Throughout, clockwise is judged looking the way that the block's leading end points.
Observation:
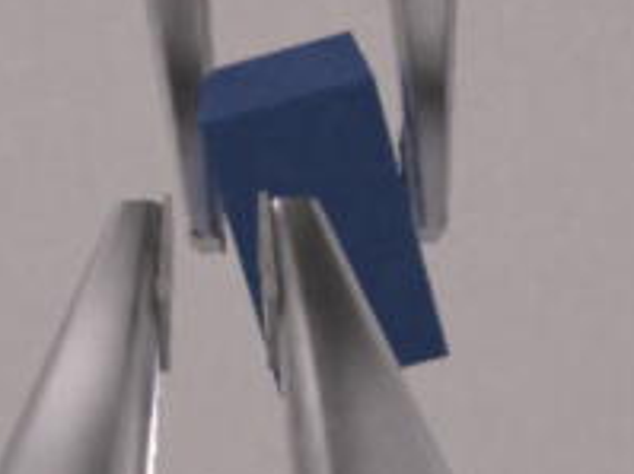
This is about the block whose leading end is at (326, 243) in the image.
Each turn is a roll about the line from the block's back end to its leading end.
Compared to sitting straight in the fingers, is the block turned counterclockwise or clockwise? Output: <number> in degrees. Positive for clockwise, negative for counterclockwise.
+13
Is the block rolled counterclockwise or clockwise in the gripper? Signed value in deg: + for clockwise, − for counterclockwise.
+13
